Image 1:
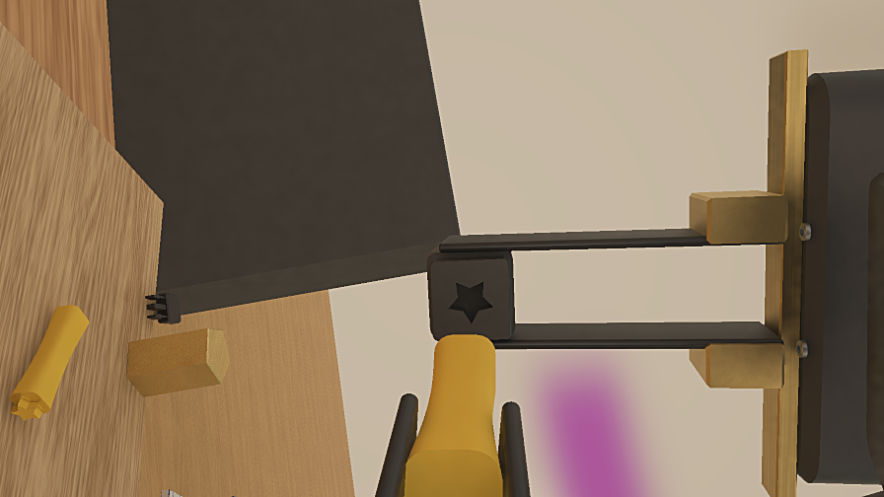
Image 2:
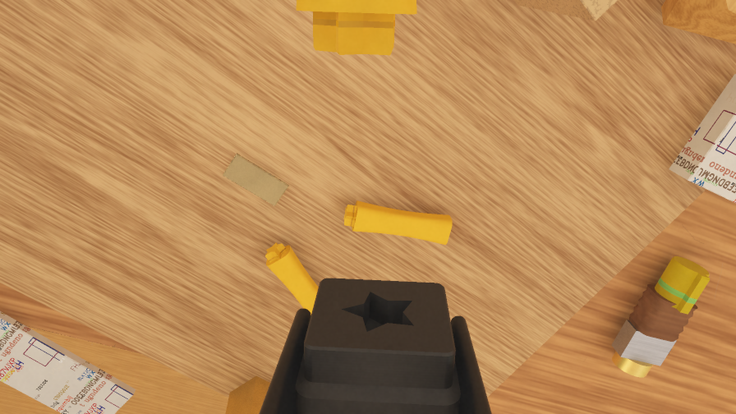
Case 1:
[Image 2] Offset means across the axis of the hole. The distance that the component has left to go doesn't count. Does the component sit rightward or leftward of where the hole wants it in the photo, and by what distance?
Leftward, 5.2 mm
